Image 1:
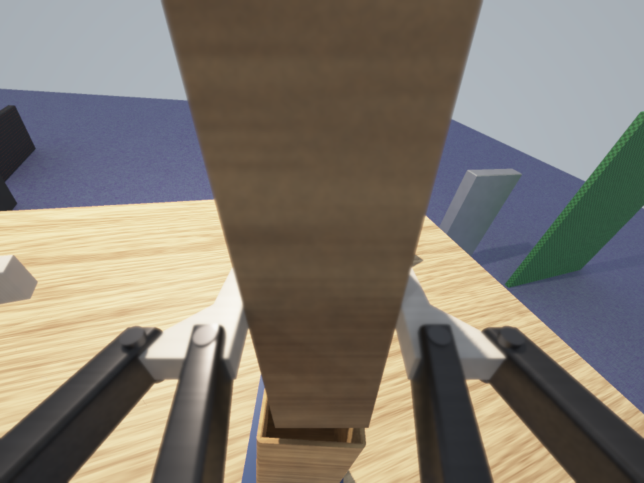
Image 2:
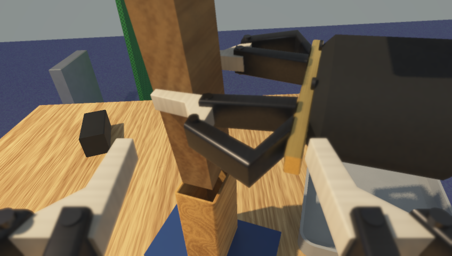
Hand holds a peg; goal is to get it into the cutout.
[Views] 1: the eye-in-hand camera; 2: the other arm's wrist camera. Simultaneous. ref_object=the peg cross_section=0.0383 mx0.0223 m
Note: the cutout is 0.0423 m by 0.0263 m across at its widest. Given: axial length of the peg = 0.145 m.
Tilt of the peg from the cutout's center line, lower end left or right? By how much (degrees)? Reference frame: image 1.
right, 8°
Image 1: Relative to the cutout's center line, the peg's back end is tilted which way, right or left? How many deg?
left, 8°
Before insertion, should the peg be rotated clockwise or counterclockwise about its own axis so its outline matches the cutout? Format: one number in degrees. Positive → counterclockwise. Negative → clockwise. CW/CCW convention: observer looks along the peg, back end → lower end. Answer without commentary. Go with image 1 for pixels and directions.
0
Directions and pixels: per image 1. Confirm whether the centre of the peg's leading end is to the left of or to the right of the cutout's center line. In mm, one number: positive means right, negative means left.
2.9
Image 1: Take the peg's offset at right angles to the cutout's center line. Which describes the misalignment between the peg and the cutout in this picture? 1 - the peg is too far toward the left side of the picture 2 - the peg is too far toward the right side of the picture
2
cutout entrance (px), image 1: [313, 406]
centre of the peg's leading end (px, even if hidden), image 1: [322, 400]
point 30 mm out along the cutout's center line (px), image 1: [323, 374]
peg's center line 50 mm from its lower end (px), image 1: [322, 334]
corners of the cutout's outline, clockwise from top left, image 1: [271, 374], [356, 380], [361, 442], [261, 436]
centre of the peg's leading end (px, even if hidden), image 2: [208, 166]
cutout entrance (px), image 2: [207, 175]
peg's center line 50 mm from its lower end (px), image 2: [197, 112]
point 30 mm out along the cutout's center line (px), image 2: [203, 143]
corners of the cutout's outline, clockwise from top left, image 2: [202, 154], [233, 161], [212, 201], [177, 192]
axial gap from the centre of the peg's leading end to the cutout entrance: 6.6 mm
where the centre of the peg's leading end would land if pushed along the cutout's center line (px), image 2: [208, 172]
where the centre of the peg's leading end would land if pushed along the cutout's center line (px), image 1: [319, 406]
